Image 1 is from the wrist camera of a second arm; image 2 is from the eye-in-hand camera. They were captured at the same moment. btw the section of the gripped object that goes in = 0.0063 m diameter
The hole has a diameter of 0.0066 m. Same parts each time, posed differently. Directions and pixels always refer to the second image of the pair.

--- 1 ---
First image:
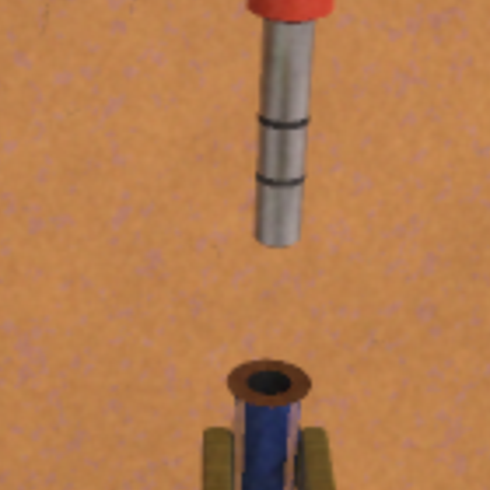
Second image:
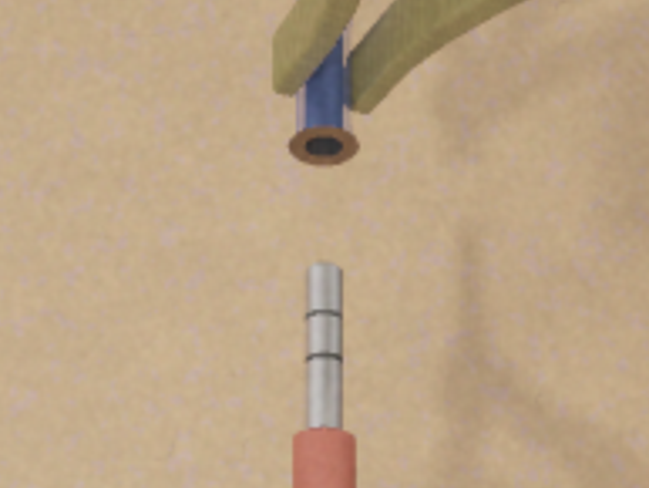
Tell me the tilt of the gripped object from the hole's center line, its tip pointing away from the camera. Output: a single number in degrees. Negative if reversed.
0

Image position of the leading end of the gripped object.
(323, 266)

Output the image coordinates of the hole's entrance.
(323, 146)

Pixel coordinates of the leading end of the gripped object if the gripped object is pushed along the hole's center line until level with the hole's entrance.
(323, 146)

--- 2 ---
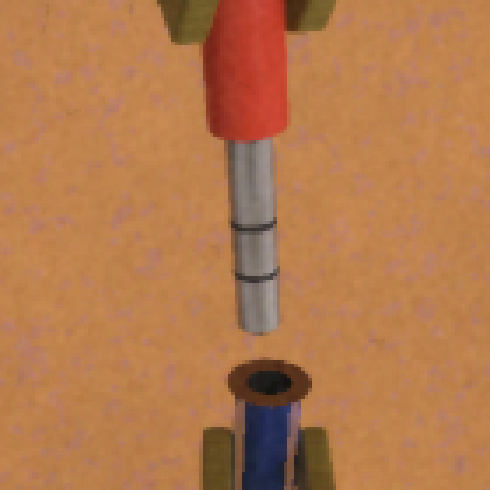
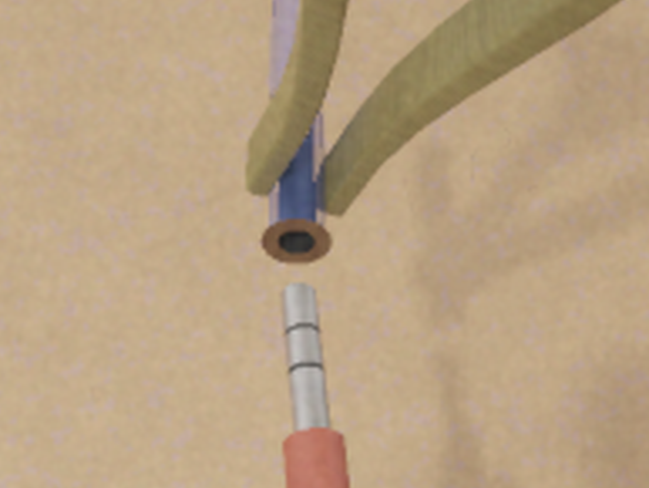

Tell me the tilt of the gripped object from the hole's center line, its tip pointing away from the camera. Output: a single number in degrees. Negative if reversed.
-1

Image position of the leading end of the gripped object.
(297, 289)

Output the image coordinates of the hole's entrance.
(296, 242)

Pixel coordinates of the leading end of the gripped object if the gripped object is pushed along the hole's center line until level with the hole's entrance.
(297, 255)

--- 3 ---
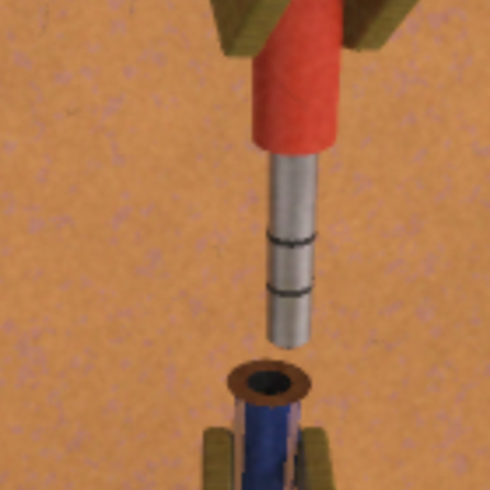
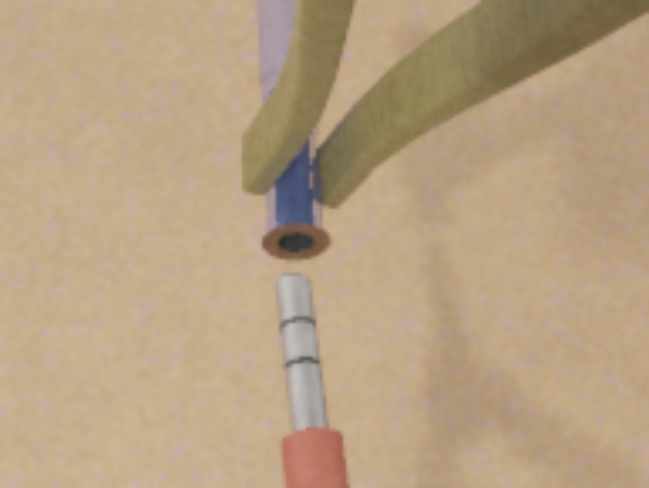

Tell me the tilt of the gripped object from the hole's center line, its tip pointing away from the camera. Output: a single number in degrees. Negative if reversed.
3

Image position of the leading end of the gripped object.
(291, 279)

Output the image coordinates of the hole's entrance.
(296, 242)

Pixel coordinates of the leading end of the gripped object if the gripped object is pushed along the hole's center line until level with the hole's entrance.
(289, 233)

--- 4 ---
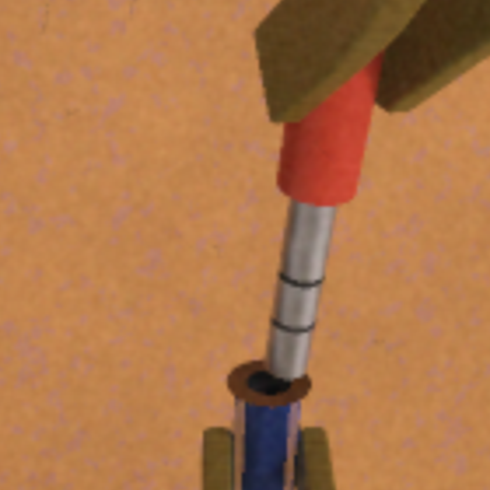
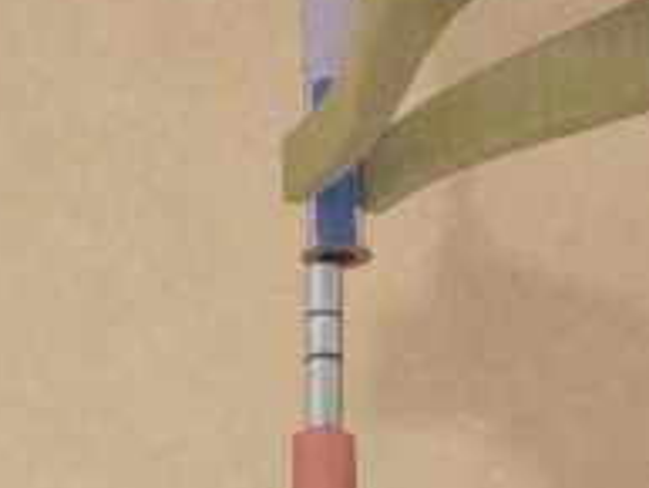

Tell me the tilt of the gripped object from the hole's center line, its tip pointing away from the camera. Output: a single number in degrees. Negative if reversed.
7

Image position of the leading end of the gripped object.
(323, 266)

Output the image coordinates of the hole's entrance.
(337, 257)

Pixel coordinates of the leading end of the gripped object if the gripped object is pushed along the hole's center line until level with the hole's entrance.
(323, 257)

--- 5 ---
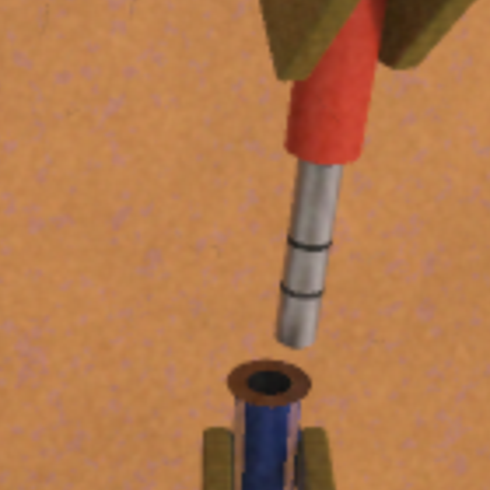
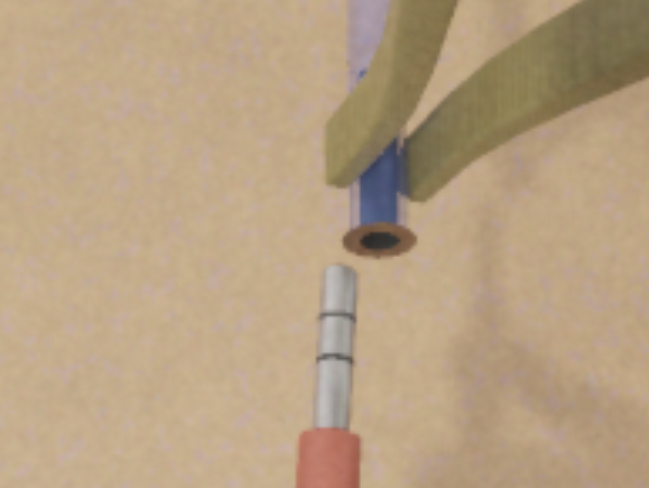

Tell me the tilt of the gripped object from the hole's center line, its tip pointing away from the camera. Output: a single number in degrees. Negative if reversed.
2

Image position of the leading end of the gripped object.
(340, 269)

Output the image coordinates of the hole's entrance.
(379, 240)

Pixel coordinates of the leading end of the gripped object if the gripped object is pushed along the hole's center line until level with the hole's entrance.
(340, 256)

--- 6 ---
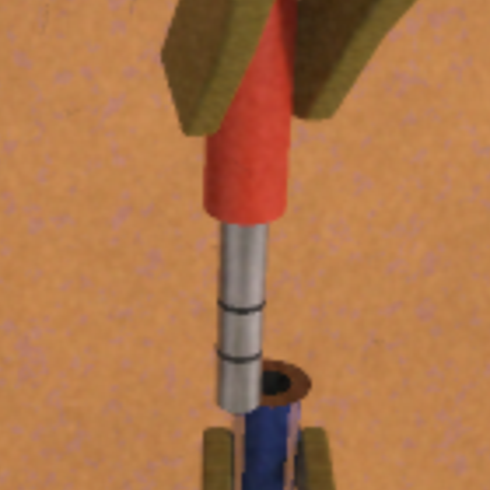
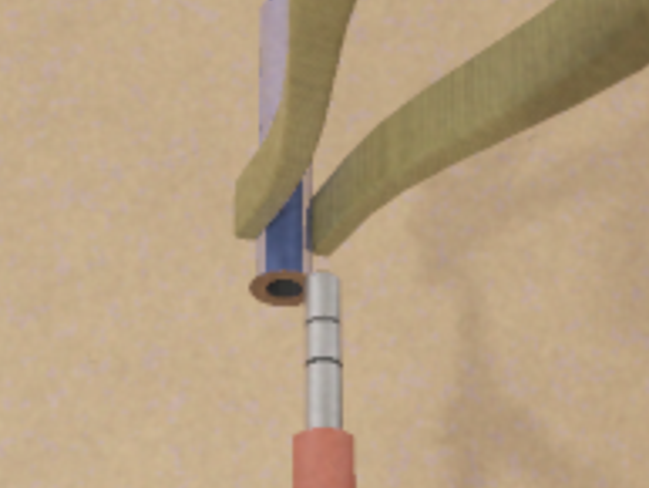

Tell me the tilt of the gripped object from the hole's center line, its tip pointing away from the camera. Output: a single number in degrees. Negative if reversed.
0

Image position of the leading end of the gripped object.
(322, 277)

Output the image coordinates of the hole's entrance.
(284, 288)

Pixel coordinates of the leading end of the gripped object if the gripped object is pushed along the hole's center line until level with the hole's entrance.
(322, 277)
